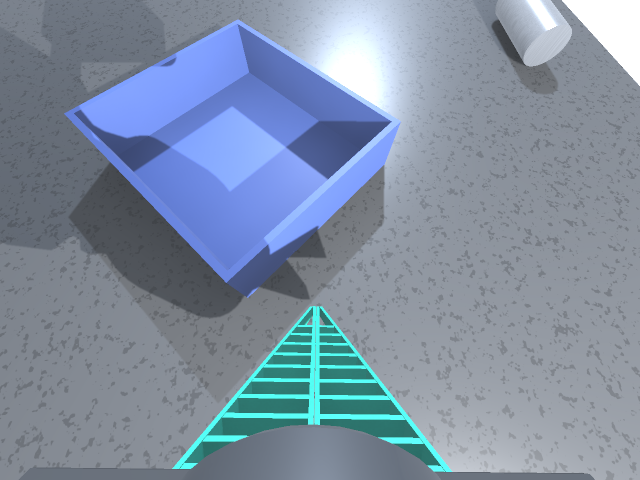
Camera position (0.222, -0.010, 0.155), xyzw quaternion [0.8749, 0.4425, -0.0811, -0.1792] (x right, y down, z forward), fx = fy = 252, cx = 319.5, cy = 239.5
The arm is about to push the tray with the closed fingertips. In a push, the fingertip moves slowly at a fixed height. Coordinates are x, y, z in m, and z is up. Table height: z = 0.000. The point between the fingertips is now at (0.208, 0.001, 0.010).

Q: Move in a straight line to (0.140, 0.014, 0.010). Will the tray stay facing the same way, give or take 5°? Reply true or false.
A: true

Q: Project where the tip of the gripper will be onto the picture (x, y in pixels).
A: (270, 211)

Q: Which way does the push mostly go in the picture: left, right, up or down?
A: up

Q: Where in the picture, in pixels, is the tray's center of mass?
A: (245, 149)

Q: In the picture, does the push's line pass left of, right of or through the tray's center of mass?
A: Through it
